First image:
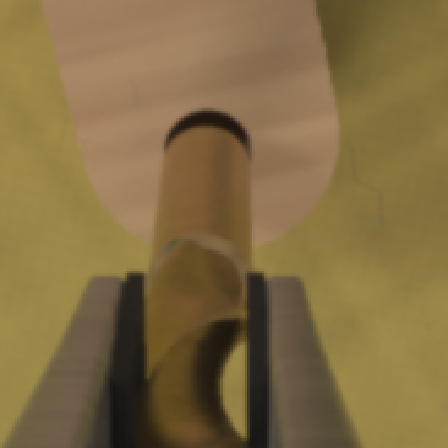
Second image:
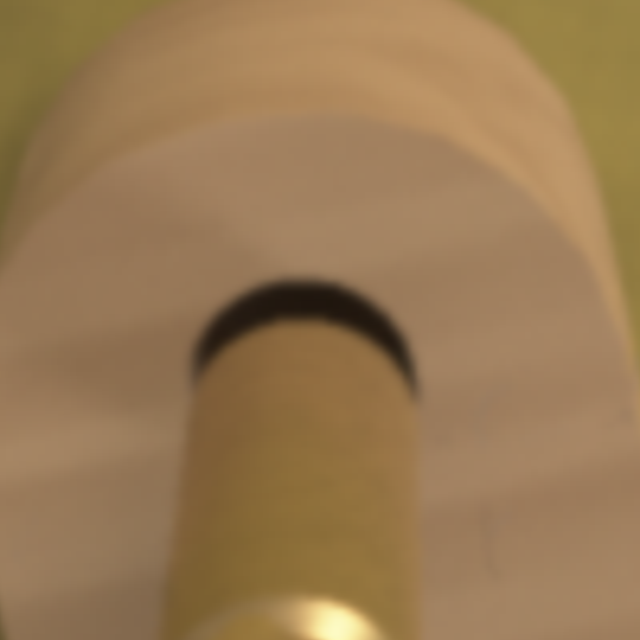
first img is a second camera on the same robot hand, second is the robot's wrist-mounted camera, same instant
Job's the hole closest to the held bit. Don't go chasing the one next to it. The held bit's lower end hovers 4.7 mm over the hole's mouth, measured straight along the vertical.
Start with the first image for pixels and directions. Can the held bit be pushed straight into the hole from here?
Yes. It's lined up and straight, so guide it straight in.
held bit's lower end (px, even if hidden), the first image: (206, 166)
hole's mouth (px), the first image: (207, 152)
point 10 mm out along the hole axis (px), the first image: (206, 183)
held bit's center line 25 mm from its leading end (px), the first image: (201, 254)
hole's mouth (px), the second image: (302, 390)
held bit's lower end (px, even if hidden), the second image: (302, 426)
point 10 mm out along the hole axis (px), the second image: (297, 468)
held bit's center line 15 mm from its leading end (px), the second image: (295, 554)
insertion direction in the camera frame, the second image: [0.00, -0.30, 0.96]
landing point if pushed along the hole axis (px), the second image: (304, 390)
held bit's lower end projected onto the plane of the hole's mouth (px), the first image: (206, 152)
